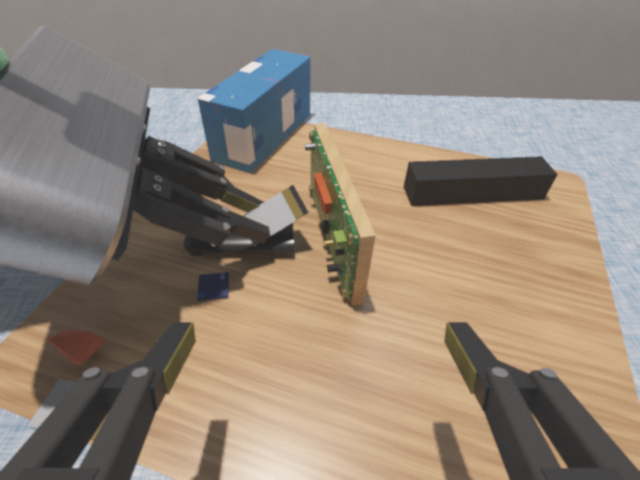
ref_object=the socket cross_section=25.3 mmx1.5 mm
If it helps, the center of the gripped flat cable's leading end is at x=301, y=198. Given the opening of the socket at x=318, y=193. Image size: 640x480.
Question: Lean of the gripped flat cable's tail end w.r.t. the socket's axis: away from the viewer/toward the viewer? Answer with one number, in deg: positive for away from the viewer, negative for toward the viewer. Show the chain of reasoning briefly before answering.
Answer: If it were straight, the gripped flat cable would be seen about 82° from end-on
It's seen about 94° from end-on
Its tail end leans 94 - 82 = 12° away from the viewer, so its leading end points toward the viewer
Answer: 12
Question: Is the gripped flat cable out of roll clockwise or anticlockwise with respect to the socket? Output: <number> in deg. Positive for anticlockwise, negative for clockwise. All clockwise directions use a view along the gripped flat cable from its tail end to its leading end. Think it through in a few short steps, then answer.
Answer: Across its leading end, its midline runs from x=293, y=184 to x=308, y=212
Matched to the socket, that would run from x=295, y=188 to x=306, y=209
So it's rolled about 20° clockwise
Answer: -20
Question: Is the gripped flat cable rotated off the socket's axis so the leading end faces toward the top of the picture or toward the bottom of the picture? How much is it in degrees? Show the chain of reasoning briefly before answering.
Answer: Leading end at x=301, y=198
30 mm back along its center line: x=263, y=221
If it were straight, that would be at x=256, y=203
The difference has a component of 18.4 px toward the bottom of the picture
At about 1.48 px/mm, that's 18.4 / 1.48 = 12.4 mm
Its tail end leans asin(12.4 / 30) = 24° that way, so its leading end points toward the top of the picture
Answer: up, 24°
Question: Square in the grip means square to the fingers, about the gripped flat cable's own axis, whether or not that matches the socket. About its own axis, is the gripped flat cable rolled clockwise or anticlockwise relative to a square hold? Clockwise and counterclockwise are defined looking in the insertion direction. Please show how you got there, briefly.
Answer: Across its leading end, its midline runs from x=293, y=184 to x=308, y=212
Square in the fingers, that would run from x=296, y=188 to x=306, y=208
So it's rolled about 22° clockwise
Answer: clockwise
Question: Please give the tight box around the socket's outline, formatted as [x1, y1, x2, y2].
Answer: [315, 181, 322, 206]
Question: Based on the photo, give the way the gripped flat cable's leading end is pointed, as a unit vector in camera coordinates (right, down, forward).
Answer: [0.85, -0.51, -0.09]
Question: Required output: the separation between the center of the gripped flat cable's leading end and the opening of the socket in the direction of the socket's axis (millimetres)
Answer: 12.2 mm
